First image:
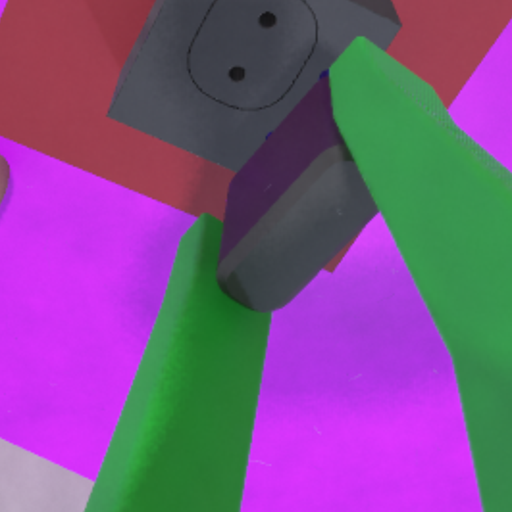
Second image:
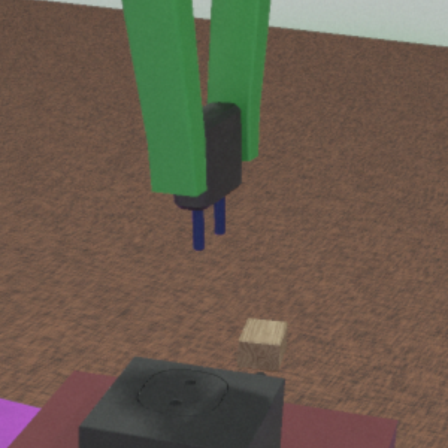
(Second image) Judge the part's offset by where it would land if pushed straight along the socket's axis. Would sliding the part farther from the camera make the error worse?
Yes
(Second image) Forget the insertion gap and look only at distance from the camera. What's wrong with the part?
Too far from the camera.
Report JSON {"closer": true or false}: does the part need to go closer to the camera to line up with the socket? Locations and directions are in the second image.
{"closer": true}
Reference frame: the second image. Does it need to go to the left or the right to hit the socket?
left
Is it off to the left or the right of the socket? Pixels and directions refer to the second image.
right
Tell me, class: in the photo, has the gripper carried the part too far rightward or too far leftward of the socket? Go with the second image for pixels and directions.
It has carried it too far rightward.
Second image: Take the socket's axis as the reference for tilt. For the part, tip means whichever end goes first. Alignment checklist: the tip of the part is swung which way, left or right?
right
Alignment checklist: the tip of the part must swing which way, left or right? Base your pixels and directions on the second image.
left
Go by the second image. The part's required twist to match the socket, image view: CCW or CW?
CCW
